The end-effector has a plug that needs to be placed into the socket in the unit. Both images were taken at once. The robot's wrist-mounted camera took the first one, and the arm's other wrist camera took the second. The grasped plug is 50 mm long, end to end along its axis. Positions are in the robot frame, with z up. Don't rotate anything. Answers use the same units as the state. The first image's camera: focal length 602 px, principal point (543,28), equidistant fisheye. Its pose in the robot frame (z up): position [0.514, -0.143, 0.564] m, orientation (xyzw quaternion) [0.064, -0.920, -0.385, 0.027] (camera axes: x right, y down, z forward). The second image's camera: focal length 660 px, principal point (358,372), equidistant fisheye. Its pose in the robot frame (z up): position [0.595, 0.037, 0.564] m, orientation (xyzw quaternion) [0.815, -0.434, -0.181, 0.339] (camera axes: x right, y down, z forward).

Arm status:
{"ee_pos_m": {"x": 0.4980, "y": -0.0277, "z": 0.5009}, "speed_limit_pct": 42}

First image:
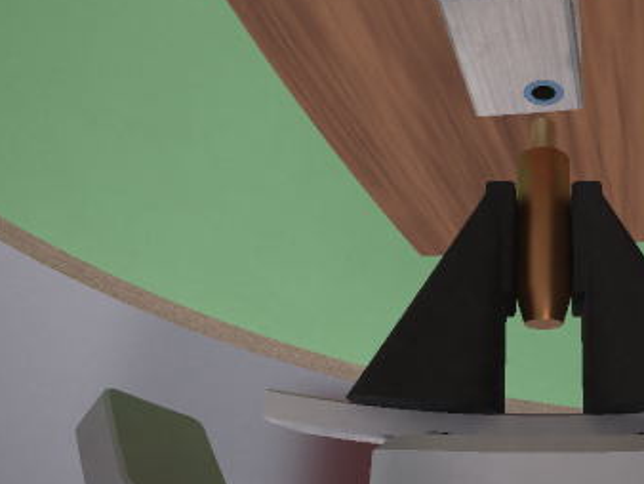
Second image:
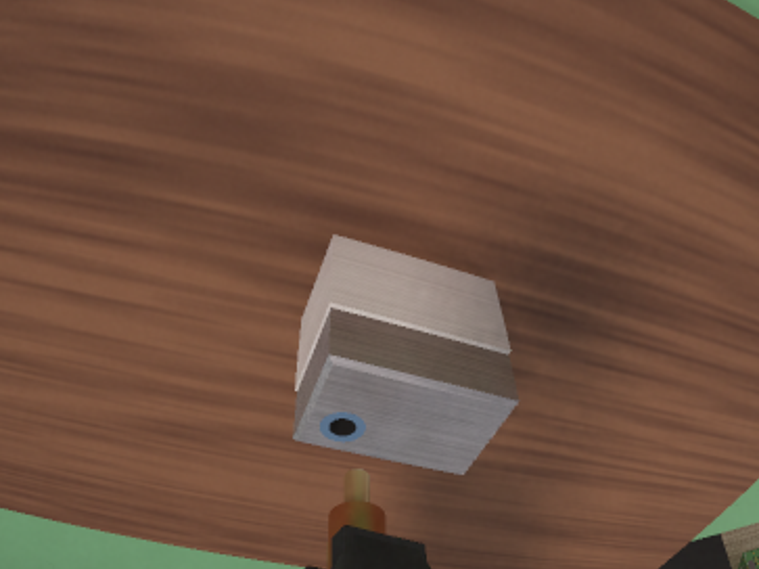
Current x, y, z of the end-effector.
{"x": 0.4980, "y": -0.0277, "z": 0.5009}
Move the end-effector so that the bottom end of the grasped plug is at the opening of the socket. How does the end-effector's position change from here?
{"x": -0.0005, "y": 0.0036, "z": -0.0117}
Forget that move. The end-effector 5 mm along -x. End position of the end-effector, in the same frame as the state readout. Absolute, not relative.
{"x": 0.4930, "y": -0.0277, "z": 0.5009}
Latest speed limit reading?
42%
